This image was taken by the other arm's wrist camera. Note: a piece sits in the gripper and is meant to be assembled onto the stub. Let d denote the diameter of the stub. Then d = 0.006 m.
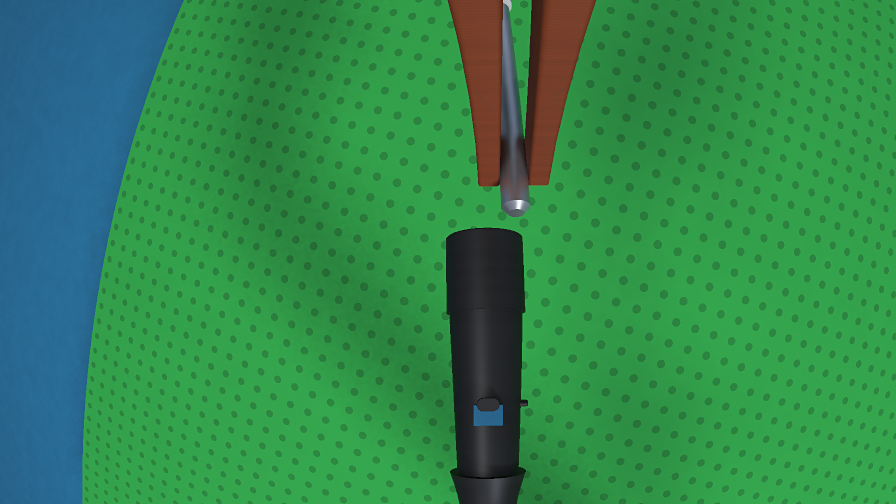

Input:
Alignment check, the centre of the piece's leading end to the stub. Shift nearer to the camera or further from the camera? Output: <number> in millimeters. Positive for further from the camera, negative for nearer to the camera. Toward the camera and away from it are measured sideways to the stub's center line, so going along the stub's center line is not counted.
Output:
-7
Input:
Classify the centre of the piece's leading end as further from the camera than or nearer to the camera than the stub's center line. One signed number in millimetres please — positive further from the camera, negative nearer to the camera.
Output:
+7
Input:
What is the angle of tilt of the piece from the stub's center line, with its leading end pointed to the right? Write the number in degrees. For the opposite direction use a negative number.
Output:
+1
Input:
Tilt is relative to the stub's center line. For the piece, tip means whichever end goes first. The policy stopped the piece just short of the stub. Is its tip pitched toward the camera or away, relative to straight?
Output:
Its tip is pitched toward the camera.
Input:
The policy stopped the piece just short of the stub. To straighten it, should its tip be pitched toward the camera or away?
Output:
Its tip should be pitched away from the camera.
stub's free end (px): [516, 213]
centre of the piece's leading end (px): [484, 237]
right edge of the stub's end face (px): [524, 212]
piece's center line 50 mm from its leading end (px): [488, 476]
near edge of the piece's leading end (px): [482, 227]
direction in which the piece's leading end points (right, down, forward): [-0.01, -0.97, 0.22]
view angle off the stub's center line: 61°
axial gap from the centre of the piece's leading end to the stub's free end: 2 mm
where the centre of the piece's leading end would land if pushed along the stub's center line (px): [484, 230]
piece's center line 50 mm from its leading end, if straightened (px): [489, 482]
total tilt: 12°
